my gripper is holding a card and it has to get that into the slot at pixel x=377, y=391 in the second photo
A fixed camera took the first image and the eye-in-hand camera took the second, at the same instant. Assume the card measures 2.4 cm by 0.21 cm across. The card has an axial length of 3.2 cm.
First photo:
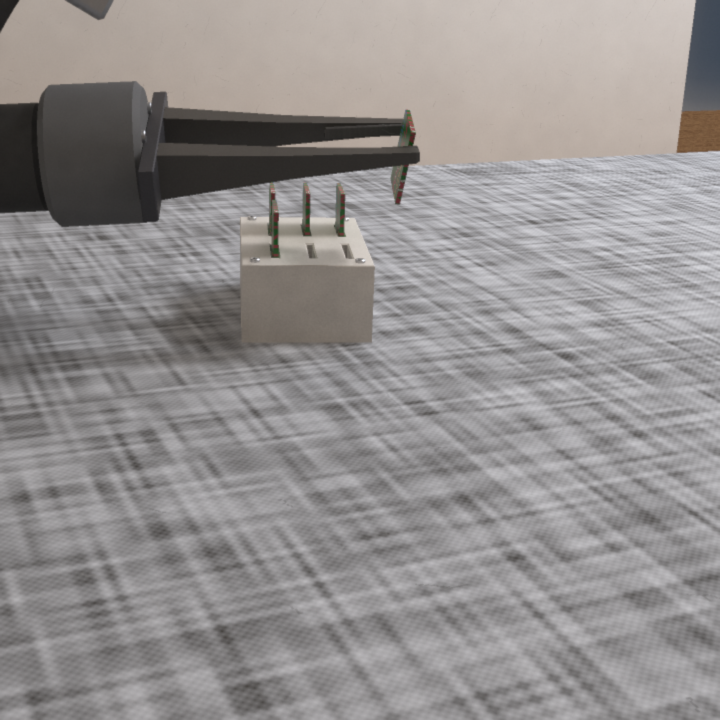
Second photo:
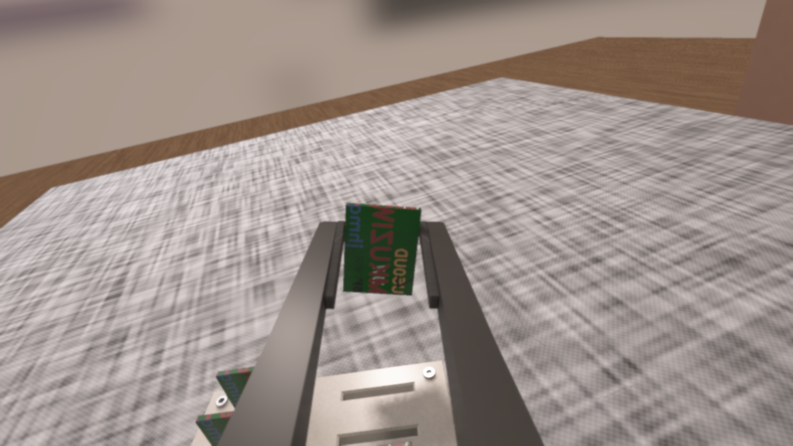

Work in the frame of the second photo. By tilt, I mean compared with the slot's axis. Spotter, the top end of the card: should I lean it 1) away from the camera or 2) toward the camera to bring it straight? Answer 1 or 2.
2
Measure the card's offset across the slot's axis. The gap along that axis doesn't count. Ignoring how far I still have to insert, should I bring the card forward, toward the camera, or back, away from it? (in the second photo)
I should bring it forward.
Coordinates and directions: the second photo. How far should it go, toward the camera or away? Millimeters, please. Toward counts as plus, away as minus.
+17.7 mm
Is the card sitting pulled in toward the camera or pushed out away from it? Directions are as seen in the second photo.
Pushed out away from the camera, 17.7 mm.
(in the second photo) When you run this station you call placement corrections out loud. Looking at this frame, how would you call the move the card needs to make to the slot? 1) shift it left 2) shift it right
1
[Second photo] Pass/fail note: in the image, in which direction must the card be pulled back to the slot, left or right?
Left
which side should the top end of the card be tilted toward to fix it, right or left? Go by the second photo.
left
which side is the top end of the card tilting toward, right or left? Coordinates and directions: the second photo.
right
